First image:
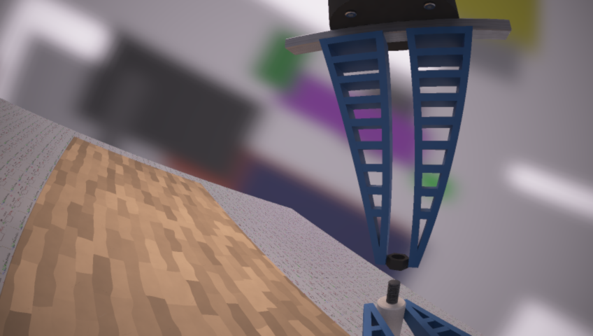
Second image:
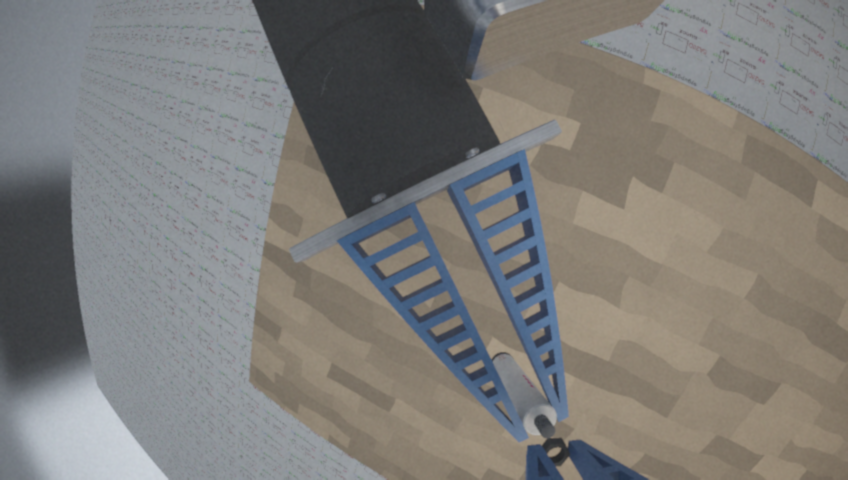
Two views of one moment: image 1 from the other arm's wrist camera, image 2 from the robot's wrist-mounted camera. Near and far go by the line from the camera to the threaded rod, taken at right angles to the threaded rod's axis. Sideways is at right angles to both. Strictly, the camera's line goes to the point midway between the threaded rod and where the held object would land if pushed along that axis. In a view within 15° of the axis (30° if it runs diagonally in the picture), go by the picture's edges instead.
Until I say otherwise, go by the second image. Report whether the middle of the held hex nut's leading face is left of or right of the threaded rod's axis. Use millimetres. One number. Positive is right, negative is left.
-2.2

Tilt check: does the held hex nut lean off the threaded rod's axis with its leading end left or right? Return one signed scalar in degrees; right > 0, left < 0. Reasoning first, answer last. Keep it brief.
Leading end at (552, 448)
10 mm back along its center line: (559, 462)
If it were straight, that would be at (560, 462)
The difference has a component of 1.2 px left
At about 2.98 px/mm, that's 1.2 / 2.98 = 0.4 mm
Its tail end leans asin(0.4 / 10) = 2° that way, so its leading end points right
Answer: 2

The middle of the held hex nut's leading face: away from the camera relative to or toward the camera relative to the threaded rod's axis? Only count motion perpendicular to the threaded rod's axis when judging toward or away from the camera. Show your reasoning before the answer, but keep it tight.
The second image: leading end at (552, 448), threaded rod at (548, 432)
The first image: leading end at (396, 266), threaded rod at (394, 281)
Let g be the gap along the axis, d the offset away from the second image's camera, and s the offset to the right in the second image
s ≈ -2.2 mm
In the second image it looks 6.2 mm out along the axis: 0.54 g + 0.84 d + 0.01 s = 6.2
In the first image it looks 7.3 mm out along the axis: 0.9 g + 0.38 d - 0.21 s = 7.3
Solving: g = 6.1 mm, d = 3.5 mm
Answer: away

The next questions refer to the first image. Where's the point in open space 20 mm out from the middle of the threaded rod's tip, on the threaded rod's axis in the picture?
(398, 241)

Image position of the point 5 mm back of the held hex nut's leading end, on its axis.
(398, 256)

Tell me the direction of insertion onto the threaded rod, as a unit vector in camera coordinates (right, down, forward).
[0.00, 1.00, 0.03]

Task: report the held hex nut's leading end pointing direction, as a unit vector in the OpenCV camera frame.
[-0.04, 1.00, 0.05]

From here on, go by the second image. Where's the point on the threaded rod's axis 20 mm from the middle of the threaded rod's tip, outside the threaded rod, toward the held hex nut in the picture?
(565, 457)

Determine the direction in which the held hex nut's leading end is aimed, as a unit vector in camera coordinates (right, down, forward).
[0.05, 0.02, 1.00]

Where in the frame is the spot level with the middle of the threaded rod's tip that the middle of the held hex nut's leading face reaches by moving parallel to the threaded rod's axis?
(547, 441)

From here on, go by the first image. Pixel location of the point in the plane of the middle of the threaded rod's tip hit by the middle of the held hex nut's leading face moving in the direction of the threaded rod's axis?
(395, 278)
